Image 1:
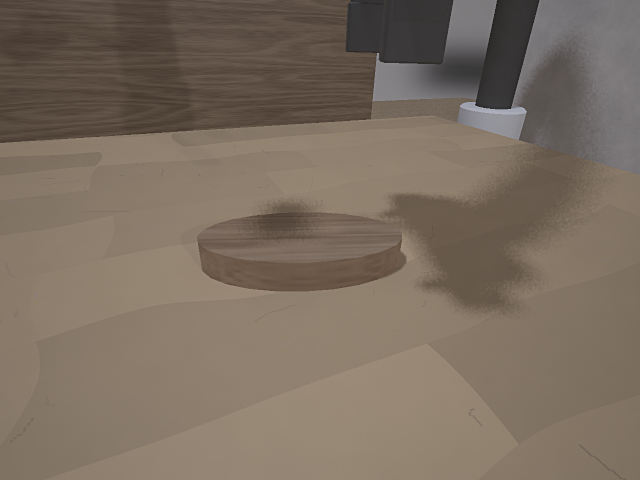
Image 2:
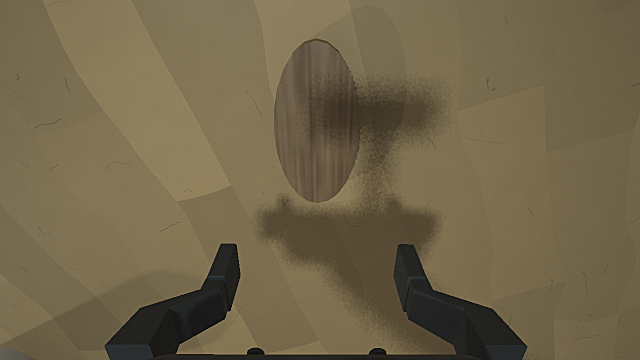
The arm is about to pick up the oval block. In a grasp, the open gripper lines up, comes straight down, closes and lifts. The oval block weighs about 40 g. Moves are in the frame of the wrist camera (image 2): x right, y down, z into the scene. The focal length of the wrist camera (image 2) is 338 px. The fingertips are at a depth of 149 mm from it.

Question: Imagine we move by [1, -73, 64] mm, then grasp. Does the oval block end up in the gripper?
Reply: Yes
